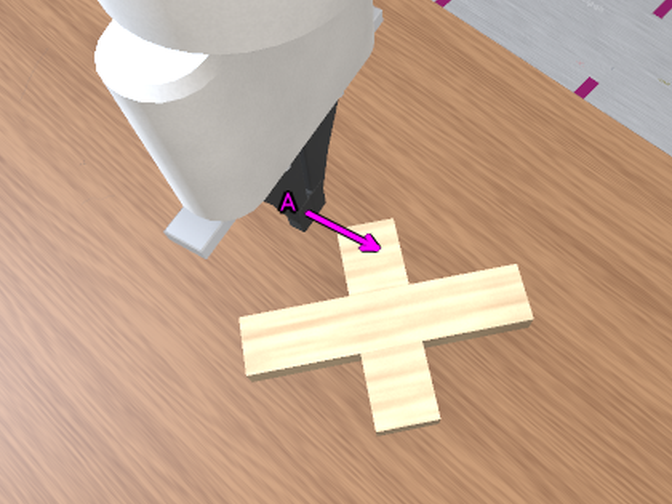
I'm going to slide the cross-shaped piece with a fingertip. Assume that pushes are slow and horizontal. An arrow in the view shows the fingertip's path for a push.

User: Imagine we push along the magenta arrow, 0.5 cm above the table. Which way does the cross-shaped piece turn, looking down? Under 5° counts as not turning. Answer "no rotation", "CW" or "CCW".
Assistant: CW
